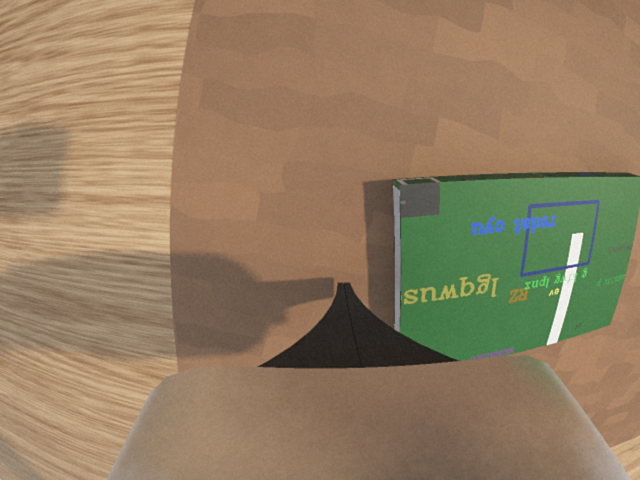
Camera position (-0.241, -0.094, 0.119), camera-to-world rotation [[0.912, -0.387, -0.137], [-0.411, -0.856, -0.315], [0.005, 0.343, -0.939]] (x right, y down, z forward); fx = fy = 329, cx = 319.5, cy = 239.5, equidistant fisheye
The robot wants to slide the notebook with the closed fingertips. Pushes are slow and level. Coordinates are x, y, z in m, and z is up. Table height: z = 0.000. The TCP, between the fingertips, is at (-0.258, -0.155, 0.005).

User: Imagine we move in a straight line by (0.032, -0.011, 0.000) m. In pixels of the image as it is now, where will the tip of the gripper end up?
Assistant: (424, 283)

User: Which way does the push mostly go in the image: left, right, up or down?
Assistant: right

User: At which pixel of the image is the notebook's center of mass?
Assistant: (535, 269)

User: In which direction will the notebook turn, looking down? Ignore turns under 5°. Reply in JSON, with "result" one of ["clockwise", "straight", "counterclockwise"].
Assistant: {"result": "straight"}

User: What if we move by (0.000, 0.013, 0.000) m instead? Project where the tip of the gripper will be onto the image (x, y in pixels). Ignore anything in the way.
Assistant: (330, 265)
